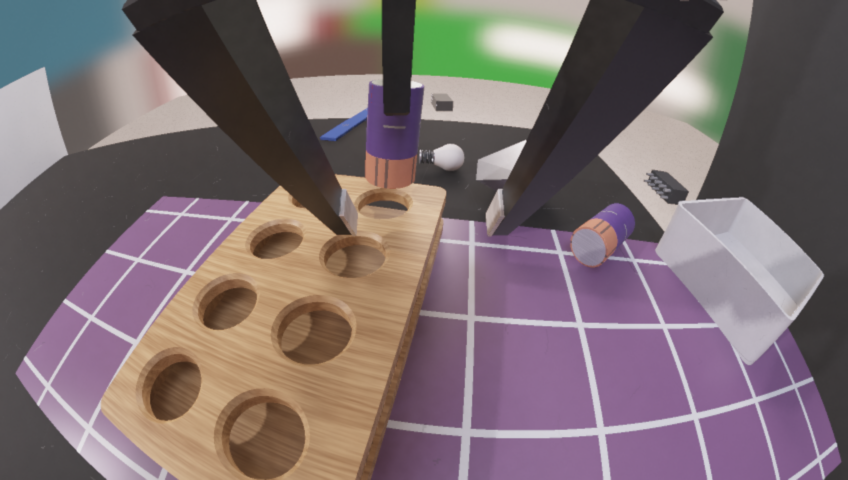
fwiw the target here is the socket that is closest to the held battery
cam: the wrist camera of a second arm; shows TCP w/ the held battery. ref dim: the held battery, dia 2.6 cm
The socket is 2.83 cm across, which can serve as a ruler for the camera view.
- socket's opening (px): [383, 202]
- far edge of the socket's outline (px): [383, 189]

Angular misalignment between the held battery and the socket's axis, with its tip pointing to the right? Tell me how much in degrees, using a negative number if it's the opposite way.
-4
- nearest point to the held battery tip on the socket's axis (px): [382, 179]
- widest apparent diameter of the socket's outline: 52 px
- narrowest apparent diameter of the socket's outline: 27 px
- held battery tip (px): [390, 177]
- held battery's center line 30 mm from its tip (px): [393, 123]
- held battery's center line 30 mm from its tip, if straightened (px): [389, 123]
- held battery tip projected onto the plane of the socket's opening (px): [390, 200]
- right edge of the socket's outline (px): [409, 201]
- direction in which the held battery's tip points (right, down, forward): [-0.10, 0.80, 0.59]
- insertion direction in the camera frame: [-0.04, 0.78, 0.62]
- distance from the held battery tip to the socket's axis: 4.2 mm
